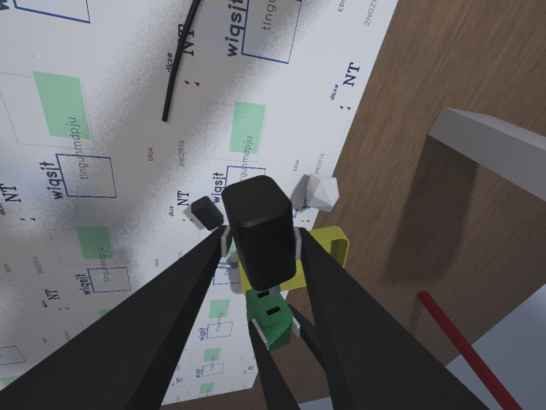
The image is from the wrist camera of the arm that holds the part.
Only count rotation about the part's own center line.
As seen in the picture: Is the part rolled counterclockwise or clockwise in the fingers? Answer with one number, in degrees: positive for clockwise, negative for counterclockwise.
-24
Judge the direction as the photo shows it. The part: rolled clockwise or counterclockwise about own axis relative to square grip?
Counterclockwise
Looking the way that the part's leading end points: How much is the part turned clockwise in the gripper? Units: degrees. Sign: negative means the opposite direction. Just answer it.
-24
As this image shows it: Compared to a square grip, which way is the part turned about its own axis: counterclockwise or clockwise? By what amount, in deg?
24° counterclockwise
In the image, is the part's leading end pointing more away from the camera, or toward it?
Away
